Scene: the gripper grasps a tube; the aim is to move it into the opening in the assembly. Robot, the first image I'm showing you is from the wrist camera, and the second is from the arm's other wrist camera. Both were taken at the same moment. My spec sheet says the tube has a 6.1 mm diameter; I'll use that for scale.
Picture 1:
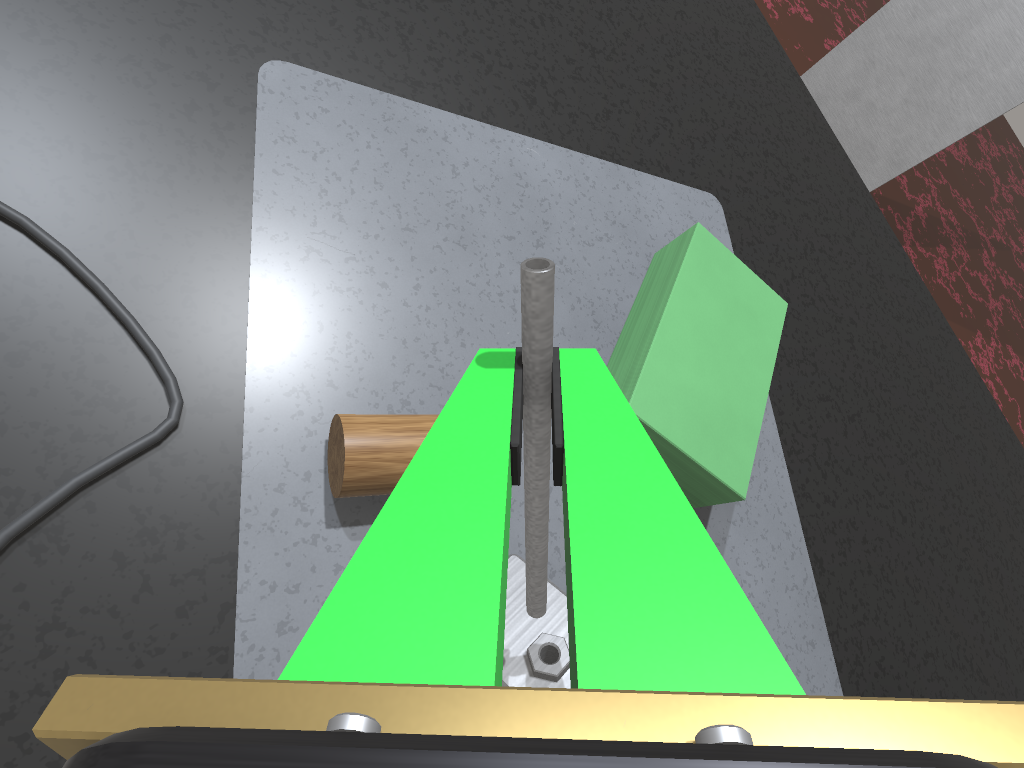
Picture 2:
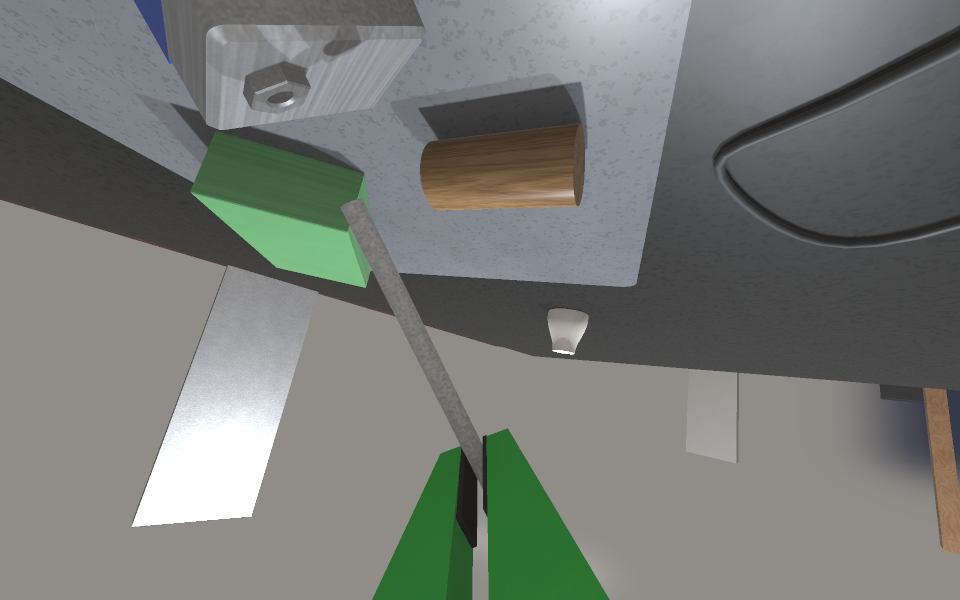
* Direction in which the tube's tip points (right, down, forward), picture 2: [-0.39, -0.89, -0.22]
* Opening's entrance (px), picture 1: (549, 653)
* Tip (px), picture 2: (351, 203)
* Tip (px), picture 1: (536, 608)
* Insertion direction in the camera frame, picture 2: [-0.39, -0.89, -0.22]
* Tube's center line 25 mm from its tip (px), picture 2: (394, 289)
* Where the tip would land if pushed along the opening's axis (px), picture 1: (536, 656)
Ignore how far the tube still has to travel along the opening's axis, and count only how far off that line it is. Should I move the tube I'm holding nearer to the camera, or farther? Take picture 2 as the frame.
I should move it farther.
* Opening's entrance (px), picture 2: (282, 99)
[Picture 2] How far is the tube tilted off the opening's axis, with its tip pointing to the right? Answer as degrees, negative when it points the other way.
0.0
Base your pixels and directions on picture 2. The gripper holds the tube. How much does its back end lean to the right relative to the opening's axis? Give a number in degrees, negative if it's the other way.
0.0
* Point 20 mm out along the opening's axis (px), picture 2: (321, 177)
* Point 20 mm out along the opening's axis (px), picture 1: (550, 621)
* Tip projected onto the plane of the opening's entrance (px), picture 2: (295, 90)
